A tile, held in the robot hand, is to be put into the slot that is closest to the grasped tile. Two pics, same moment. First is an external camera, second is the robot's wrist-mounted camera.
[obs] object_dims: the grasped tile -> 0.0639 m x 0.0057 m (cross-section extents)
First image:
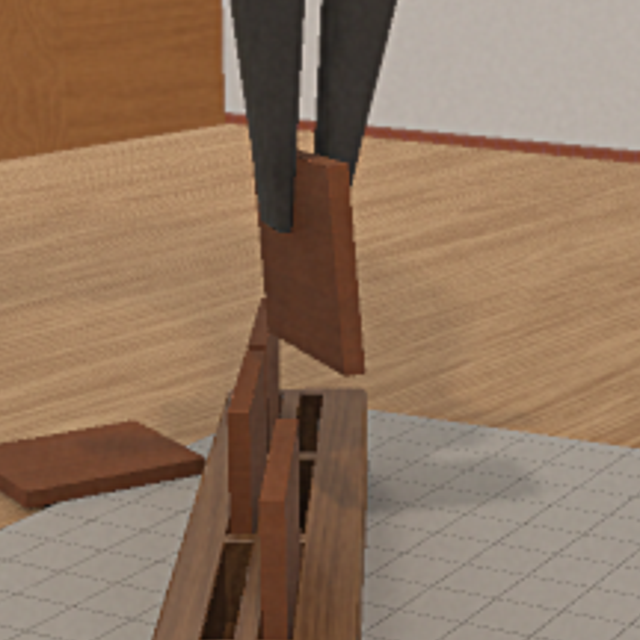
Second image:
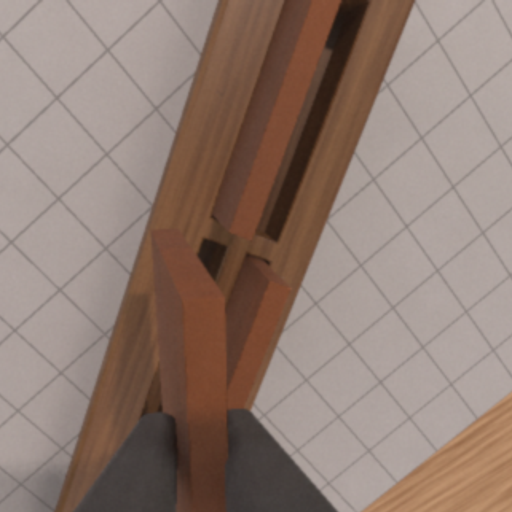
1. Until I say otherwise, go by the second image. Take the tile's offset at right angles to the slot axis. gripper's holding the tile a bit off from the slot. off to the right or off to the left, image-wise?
to the left
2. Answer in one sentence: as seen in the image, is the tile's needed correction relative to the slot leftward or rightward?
Its needed correction is rightward.
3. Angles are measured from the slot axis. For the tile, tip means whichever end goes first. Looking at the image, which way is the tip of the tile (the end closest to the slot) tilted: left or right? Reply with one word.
left
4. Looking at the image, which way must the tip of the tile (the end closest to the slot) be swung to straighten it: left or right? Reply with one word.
right
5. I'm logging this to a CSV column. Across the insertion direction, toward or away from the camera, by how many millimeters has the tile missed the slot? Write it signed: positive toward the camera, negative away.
8.5
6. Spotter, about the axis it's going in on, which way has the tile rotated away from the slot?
Counterclockwise
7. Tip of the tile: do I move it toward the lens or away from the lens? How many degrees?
Away from the lens, 2°
